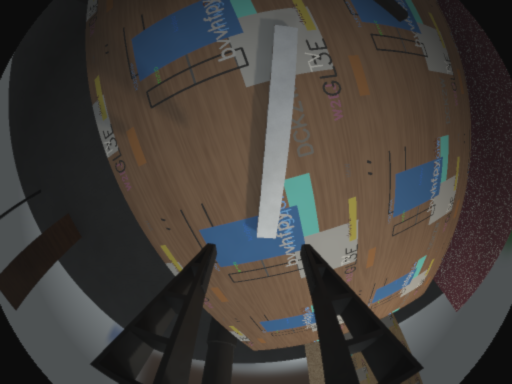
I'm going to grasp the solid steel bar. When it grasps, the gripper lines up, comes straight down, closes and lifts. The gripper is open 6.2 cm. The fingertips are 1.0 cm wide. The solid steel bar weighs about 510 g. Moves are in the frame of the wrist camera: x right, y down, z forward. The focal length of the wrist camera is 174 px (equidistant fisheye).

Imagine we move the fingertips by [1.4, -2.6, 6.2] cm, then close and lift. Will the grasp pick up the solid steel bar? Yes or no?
No

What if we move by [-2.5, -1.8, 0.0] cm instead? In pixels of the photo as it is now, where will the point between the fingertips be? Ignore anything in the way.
[223, 225]

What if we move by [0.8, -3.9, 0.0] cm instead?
[270, 197]
